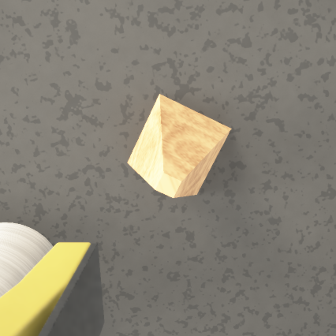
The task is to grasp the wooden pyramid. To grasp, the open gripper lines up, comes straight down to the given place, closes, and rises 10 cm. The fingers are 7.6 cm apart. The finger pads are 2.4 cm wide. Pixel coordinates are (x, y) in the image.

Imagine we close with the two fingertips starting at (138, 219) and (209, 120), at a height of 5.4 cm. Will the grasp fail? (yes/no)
no
